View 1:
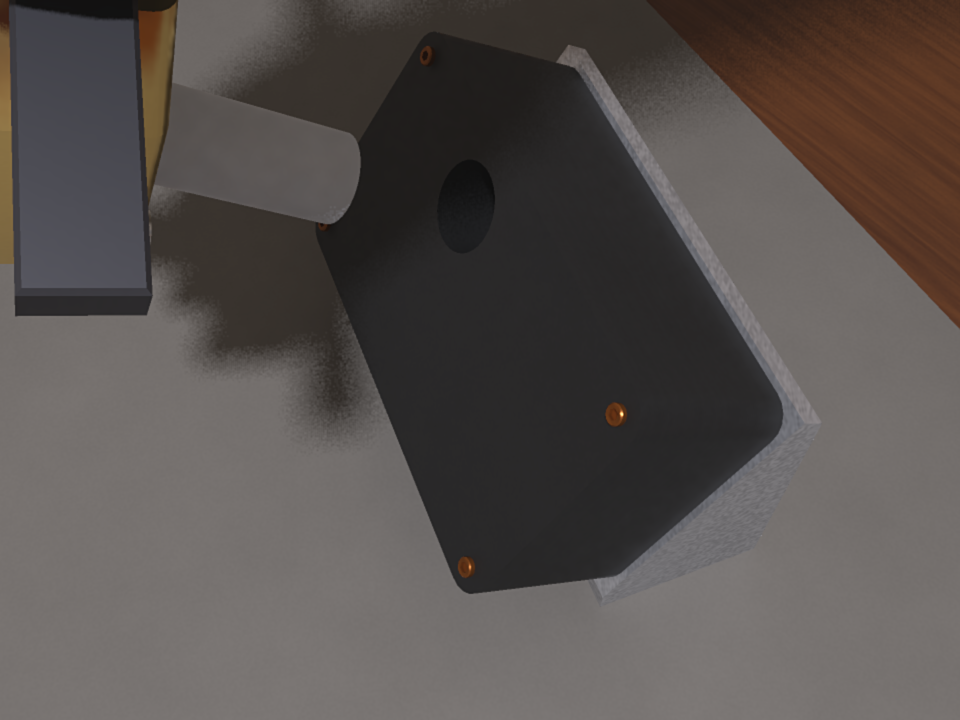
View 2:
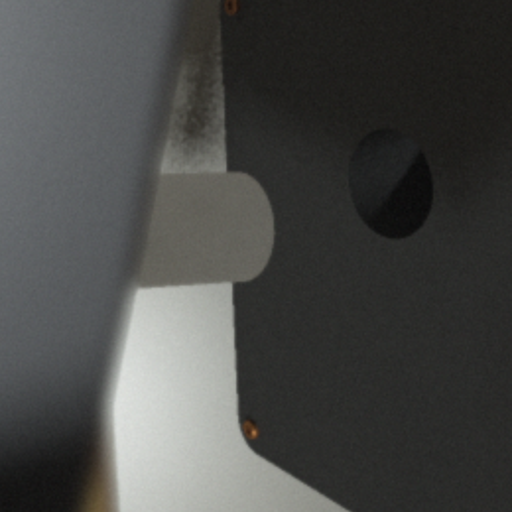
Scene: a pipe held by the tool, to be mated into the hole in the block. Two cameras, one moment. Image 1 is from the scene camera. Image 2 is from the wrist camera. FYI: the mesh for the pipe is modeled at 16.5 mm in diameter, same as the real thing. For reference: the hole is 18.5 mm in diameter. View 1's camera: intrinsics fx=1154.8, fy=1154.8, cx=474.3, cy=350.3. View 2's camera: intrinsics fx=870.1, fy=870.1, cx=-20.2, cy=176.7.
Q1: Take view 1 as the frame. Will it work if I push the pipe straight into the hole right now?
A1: Not yet. Tilt the pipe's rear end 5° down in the image and 3° closer to the camera, pivoting on its tip. Shift the pipe 1.8 mm down in the image and 4.7 mm farther from the camera. Then push it straight in.
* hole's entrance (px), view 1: [465, 206]
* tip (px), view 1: [335, 178]
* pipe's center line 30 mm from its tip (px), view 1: [174, 136]
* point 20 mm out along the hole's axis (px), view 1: [380, 194]
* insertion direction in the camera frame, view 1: [0.78, 0.03, 0.62]
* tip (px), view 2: [237, 226]
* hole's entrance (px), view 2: [388, 184]
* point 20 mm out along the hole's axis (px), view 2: [288, 198]
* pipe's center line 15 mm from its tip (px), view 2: [151, 230]
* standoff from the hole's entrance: 32.8 mm
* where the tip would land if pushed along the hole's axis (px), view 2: [409, 201]
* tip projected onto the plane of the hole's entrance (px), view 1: [480, 199]
